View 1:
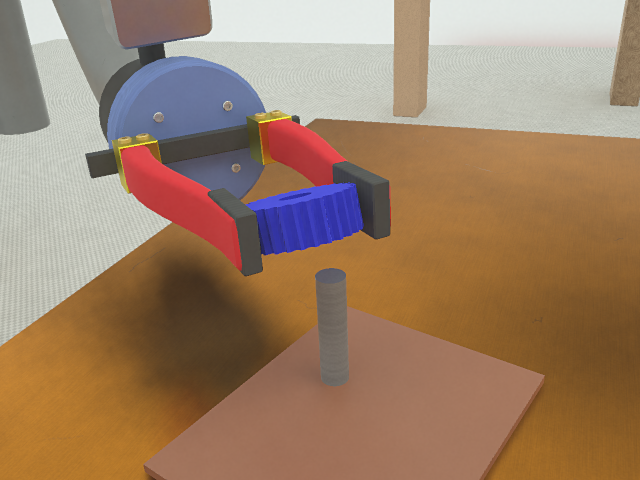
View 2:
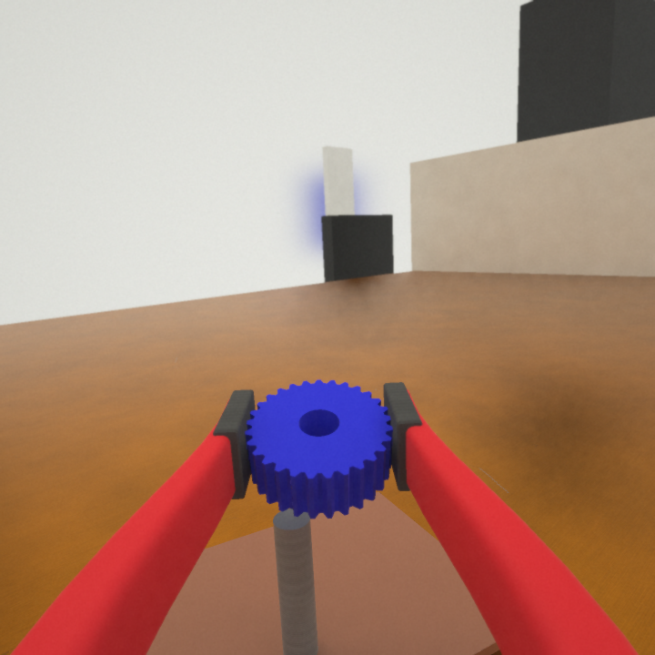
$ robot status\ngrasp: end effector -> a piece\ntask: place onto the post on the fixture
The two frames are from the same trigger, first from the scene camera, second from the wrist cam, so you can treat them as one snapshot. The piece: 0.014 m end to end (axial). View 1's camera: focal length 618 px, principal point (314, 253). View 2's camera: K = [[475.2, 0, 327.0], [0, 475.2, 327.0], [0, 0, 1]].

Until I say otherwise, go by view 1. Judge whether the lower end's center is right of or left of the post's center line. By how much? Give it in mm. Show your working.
Lower end at (304, 238), post at (330, 275)
Gap along the axis ≈ 17.9 mm
Pushed straight on, it lands at (307, 283)
Its miss has a component of 23.7 px left
Scale that way ≈ 2.83 px/mm
Offset = 23.7 / 2.83 = 8.4 mm
Final answer: Left, 8.4 mm
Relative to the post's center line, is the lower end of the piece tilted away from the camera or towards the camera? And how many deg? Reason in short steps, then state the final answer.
If it were straight, the piece would be seen about 64° from end-on
It's seen about 80° from end-on
Its tail end leans 80 - 64 = 16° away from the camera, so its lower end points towards the camera
Final answer: Towards, 16 degrees
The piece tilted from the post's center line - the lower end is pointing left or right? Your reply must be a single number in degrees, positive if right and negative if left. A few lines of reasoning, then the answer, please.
Lower end at (304, 238)
10 mm back along its center line: (297, 209)
If it were straight, that would be at (302, 210)
The difference has a component of 4.7 px left
At about 3.01 px/mm, that's 4.7 / 3.01 = 1.6 mm
Its tail end leans asin(1.6 / 10) = 9° that way, so its lower end points right
Final answer: 9
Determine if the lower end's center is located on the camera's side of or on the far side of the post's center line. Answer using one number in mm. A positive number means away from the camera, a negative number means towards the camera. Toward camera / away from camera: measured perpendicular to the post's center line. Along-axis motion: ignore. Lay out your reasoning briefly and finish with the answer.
View 1: lower end at (304, 238), post at (330, 275)
View 2: lower end at (320, 460), post at (291, 518)
Let g be the gap along the axis, d the offset away from view 1's camera, and s the offset to the right in view 1
s ≈ -8.4 mm
In view 1 it looks 13.1 mm out along the axis: 0.87 g + 0.5 d + 0.01 s = 13.1
In view 2 it looks 14.8 mm out along the axis: 0.84 g - 0.46 d + 0.28 s = 14.8
Solving: g = 17.9 mm, d = -4.7 mm
Final answer: -4.7
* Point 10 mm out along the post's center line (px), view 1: (329, 250)
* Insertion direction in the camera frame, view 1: [0.05, 0.88, 0.47]
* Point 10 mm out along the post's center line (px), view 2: (289, 487)
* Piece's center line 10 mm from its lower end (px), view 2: (319, 434)
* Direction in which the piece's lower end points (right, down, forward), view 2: [0.02, 0.87, 0.49]
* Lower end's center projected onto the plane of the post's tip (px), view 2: (323, 516)
